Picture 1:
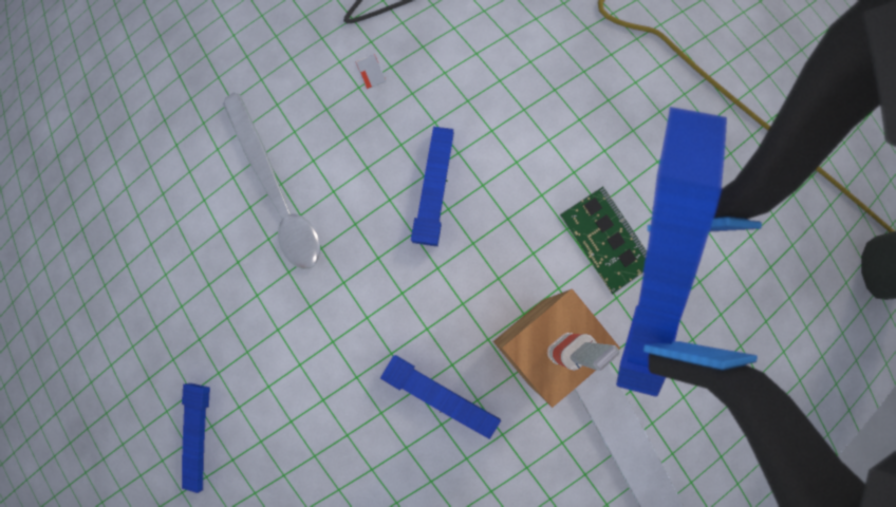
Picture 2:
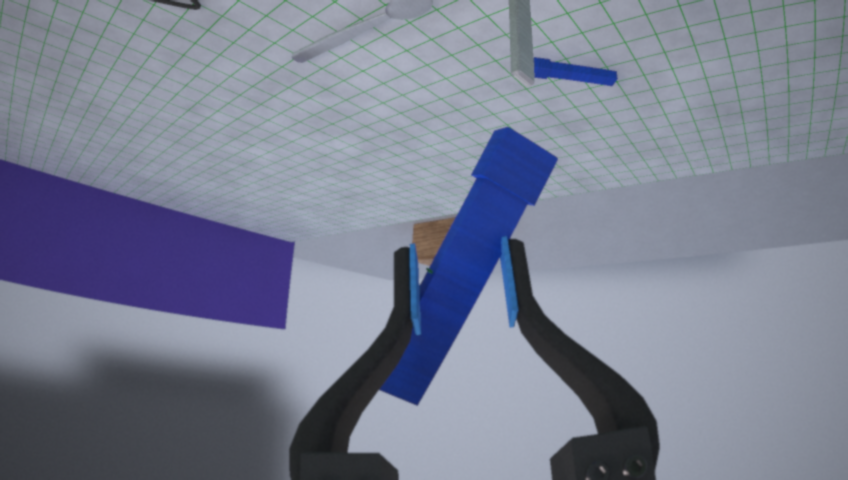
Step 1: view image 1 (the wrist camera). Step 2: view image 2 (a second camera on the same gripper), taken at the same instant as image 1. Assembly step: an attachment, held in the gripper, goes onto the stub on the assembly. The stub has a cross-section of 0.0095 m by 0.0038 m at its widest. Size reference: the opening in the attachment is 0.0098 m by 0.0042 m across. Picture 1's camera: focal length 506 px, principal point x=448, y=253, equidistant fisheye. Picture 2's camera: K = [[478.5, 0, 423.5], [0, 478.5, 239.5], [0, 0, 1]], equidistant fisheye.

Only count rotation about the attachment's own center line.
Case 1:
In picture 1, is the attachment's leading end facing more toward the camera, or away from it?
away
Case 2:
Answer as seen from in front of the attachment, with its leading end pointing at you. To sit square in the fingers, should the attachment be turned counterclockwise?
no
